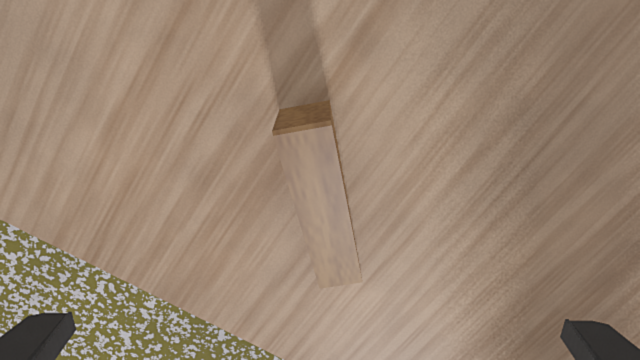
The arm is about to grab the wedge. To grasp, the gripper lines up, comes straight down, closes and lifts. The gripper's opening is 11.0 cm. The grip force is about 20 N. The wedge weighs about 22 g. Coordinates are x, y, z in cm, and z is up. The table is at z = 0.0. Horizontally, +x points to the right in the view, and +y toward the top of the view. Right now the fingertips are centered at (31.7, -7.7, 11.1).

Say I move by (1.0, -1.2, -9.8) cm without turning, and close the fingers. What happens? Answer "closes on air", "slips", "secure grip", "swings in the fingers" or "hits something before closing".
secure grip
